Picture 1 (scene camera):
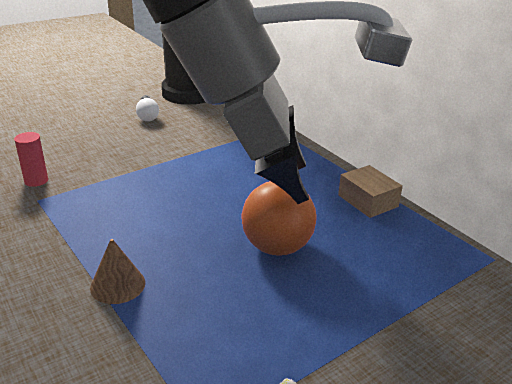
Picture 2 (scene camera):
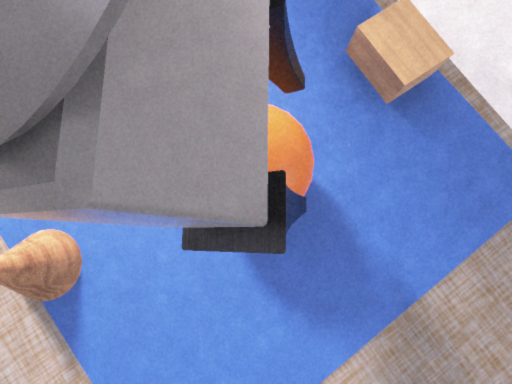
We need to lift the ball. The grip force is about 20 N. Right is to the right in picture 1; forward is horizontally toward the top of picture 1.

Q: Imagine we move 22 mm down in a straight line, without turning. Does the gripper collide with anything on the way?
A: Yes
